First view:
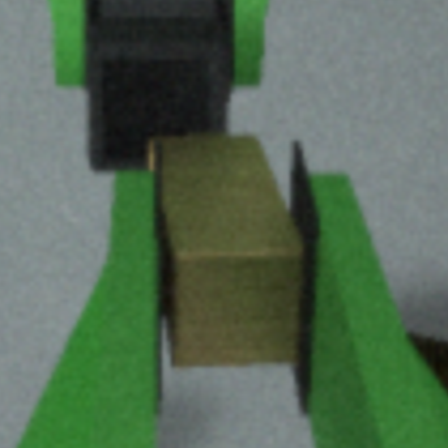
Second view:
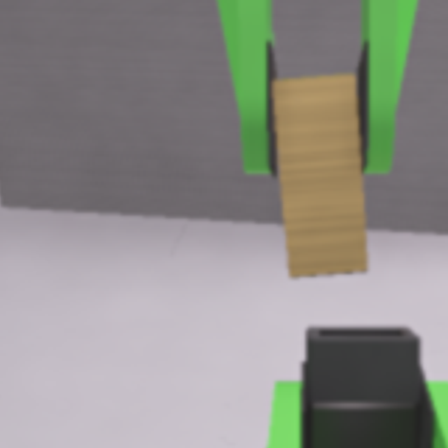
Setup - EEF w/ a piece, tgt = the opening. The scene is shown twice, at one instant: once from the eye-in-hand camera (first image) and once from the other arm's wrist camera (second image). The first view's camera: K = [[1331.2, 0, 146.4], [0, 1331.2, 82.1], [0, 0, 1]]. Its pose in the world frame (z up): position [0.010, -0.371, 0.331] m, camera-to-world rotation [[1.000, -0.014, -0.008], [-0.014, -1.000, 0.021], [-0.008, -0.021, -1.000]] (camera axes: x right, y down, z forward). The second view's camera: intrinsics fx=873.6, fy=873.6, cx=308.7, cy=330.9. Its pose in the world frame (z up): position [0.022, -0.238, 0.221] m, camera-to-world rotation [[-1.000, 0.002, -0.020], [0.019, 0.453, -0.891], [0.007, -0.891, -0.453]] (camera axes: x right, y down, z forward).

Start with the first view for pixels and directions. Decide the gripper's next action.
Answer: Swing the piece's tail end 4.6 degrees left, pivoting on its tip. Move the piece 5.1 mm left and 6.7 mm toward the camera. Then push it straight in.
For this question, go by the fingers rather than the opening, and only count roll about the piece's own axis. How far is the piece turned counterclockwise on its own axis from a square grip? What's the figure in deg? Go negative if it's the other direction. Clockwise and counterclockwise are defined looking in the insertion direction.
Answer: 0.0
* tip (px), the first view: (201, 183)
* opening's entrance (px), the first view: (158, 109)
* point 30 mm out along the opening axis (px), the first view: (159, 205)
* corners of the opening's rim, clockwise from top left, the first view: (105, 59), (212, 60), (210, 159), (105, 158)
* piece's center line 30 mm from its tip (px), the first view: (233, 296)
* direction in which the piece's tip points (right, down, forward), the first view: [-0.08, -0.33, 0.94]
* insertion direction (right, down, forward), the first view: [0.00, -0.34, 0.94]
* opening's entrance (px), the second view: (360, 331)
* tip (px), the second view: (327, 273)
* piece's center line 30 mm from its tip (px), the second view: (314, 102)
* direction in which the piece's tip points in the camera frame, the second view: [0.08, 0.99, 0.11]
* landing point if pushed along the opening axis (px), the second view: (327, 328)
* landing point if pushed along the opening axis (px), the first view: (199, 154)
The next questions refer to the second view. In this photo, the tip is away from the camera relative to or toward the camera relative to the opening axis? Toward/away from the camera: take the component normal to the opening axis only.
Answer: away
